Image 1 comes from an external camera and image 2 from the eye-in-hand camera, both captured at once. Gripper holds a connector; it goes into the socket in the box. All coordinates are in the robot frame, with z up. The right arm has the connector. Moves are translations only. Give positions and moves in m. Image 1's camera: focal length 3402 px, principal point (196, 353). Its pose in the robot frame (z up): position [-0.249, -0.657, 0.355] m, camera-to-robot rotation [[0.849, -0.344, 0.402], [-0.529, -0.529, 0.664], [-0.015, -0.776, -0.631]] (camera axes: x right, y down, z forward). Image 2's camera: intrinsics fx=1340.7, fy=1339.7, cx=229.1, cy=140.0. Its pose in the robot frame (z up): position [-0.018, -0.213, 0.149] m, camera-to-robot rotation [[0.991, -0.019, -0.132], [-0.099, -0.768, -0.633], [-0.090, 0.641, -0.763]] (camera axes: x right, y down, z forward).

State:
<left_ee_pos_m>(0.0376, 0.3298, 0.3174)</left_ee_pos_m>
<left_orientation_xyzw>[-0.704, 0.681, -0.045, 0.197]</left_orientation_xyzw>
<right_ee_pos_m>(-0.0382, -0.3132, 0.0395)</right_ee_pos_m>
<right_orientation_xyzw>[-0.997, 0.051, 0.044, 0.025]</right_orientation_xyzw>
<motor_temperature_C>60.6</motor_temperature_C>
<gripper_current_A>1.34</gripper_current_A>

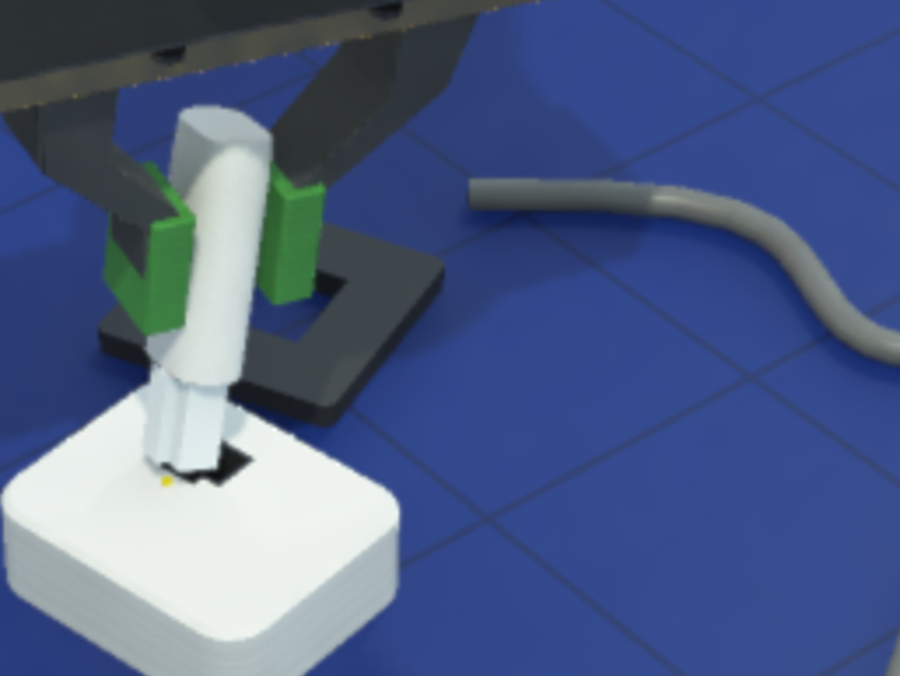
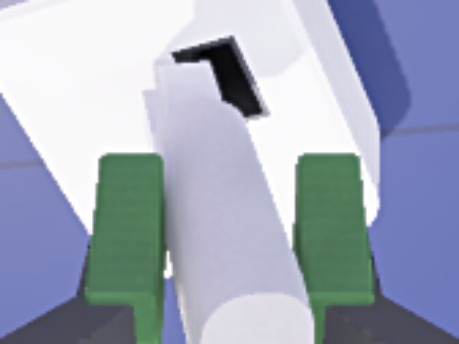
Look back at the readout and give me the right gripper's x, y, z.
(-0.0382, -0.3132, 0.0395)

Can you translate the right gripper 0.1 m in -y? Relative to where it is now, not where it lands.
(0.0000, -0.1000, 0.0000)

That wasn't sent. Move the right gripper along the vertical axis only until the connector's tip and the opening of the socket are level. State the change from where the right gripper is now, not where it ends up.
(0.0000, 0.0000, -0.0028)
